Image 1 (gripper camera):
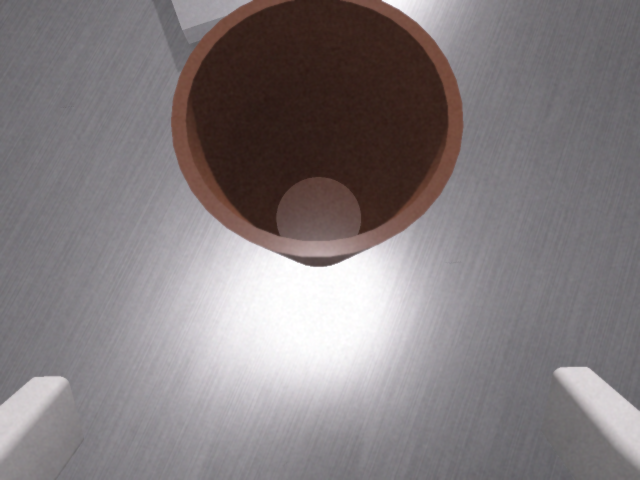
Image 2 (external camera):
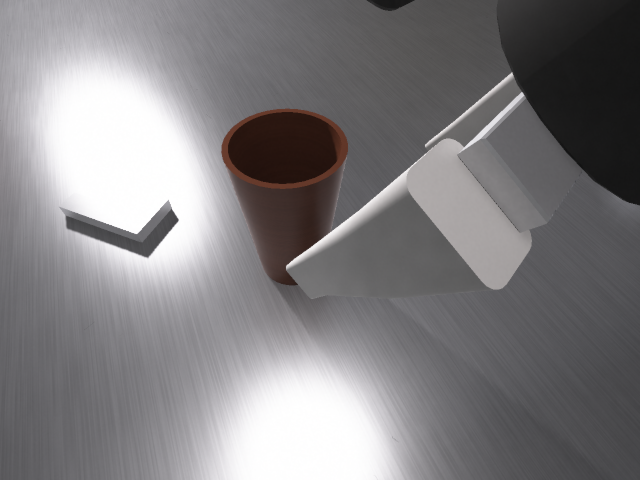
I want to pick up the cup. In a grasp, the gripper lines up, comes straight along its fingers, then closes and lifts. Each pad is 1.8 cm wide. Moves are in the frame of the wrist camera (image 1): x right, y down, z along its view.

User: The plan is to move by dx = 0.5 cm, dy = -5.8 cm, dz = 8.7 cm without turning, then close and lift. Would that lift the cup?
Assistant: Yes.
